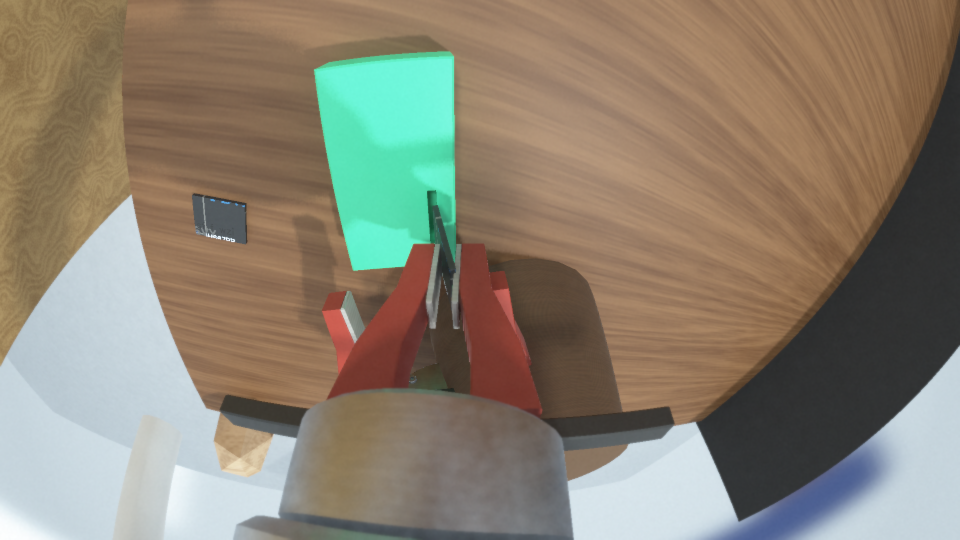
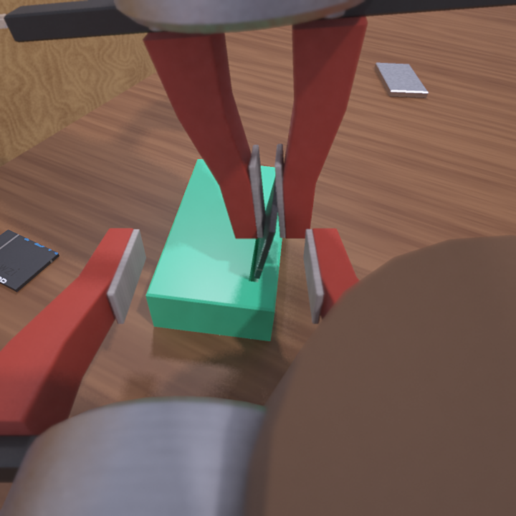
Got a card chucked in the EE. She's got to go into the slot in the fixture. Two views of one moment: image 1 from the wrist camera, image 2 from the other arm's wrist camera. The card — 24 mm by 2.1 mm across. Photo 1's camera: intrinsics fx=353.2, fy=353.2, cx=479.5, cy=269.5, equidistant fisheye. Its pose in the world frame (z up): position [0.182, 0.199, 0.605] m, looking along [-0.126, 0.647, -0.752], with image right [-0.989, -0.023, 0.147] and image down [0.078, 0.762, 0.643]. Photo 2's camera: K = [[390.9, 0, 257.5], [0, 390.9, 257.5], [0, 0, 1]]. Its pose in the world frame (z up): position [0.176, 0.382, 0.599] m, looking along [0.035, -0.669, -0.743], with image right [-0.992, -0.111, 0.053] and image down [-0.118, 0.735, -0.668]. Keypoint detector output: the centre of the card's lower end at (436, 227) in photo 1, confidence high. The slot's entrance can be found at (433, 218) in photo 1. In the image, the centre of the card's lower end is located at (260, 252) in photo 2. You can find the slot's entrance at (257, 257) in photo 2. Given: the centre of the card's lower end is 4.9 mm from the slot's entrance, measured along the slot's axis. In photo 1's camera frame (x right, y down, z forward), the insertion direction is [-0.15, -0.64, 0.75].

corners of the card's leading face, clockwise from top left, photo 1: (432, 205), (437, 204), (440, 247), (435, 248)
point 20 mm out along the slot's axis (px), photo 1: (435, 247)
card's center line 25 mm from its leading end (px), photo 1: (449, 275)
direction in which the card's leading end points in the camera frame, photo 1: [-0.26, -0.76, 0.60]
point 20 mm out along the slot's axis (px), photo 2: (260, 220)
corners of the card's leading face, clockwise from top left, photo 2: (260, 226), (265, 227), (259, 279), (254, 278)
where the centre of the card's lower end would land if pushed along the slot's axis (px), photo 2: (259, 260)
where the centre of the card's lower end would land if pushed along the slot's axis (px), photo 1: (435, 221)
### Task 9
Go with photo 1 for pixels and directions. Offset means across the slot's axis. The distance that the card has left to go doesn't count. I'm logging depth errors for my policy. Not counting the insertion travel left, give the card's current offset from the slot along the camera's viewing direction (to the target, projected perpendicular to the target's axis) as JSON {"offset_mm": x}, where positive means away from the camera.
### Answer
{"offset_mm": 1.5}
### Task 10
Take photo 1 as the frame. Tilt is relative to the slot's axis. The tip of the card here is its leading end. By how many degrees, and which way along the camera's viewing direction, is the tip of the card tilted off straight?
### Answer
11.1° toward the camera
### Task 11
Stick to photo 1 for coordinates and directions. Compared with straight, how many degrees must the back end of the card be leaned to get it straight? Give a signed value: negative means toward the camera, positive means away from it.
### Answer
-11.1°
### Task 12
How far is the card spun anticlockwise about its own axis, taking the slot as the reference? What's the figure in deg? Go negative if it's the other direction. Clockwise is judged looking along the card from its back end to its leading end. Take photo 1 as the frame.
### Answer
1.3
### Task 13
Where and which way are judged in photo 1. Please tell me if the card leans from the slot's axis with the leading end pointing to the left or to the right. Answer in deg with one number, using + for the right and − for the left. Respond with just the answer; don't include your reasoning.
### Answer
-6.9
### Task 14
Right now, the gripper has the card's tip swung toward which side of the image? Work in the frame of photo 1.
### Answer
Left
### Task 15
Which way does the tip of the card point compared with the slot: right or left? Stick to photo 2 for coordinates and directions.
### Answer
Left
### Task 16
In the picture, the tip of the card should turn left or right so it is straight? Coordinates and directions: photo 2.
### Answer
right
